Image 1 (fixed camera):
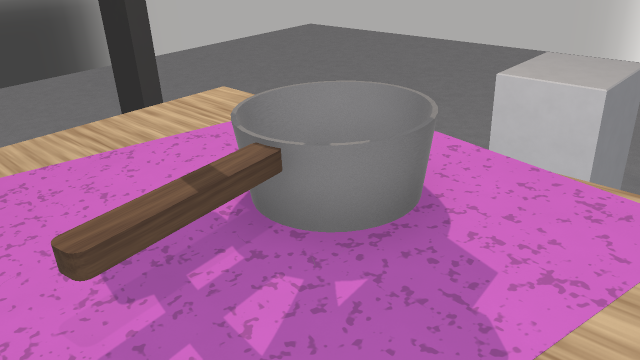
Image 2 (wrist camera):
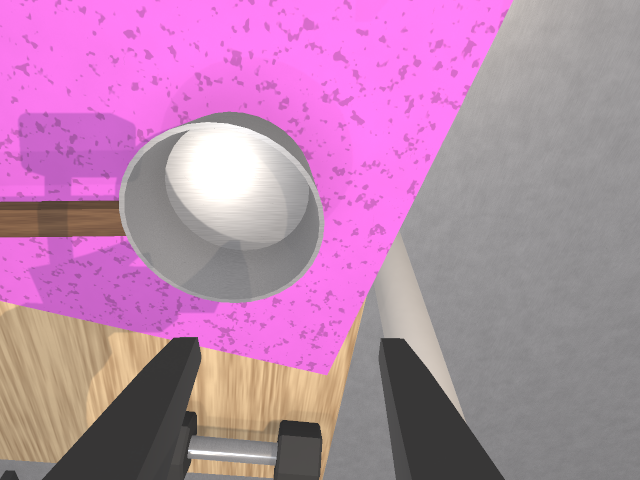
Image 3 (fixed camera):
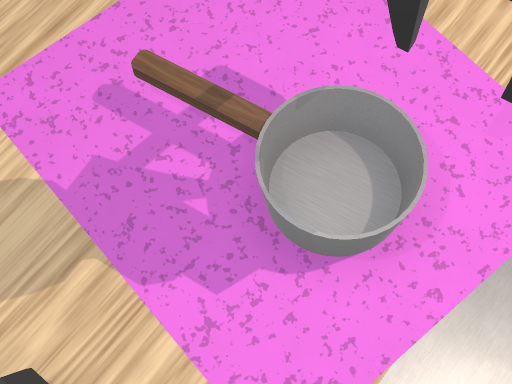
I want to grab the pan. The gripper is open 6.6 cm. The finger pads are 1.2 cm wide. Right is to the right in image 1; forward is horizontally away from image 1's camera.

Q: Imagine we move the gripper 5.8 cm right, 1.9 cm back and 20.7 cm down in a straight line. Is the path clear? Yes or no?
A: No
